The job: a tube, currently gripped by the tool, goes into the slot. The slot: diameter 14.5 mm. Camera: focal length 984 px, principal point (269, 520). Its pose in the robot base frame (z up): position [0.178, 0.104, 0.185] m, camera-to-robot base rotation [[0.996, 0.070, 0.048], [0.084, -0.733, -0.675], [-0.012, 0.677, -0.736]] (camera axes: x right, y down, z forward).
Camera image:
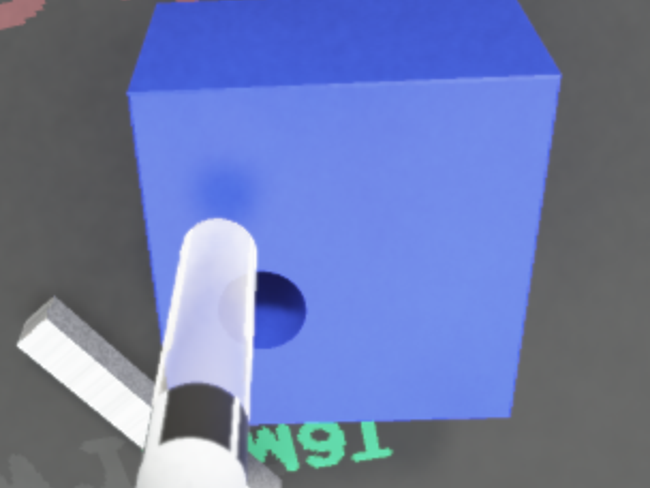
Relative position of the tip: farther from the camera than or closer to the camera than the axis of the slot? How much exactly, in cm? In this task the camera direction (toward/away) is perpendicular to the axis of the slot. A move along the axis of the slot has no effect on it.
1.47 cm closer
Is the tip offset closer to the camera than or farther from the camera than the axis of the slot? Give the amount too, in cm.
1.47 cm closer
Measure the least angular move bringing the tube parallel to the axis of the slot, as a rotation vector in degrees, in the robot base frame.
[3, 0, 0]
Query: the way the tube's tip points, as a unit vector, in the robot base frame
[0.00, -0.06, -1.00]
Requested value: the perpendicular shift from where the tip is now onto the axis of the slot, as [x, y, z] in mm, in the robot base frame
[7.3, -14.6, 0.0]
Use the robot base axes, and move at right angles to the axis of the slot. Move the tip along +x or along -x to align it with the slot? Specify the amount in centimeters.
0.73 cm +x
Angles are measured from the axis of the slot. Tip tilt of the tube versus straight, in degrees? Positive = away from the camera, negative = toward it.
+3°
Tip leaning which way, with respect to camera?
Away from the camera.
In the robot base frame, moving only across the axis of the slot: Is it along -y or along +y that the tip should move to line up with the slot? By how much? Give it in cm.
1.46 cm -y
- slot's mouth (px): (262, 311)
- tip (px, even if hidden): (219, 252)
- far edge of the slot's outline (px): (259, 348)
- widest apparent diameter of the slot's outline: 88 px
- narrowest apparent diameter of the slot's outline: 77 px
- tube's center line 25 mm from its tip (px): (209, 335)
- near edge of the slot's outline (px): (265, 271)
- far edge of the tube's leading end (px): (217, 283)
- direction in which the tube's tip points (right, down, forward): [0.01, -0.63, 0.77]
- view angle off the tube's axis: 24°
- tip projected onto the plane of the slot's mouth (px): (222, 223)
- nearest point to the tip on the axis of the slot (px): (261, 342)
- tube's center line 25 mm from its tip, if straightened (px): (209, 346)
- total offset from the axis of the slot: 1.64 cm
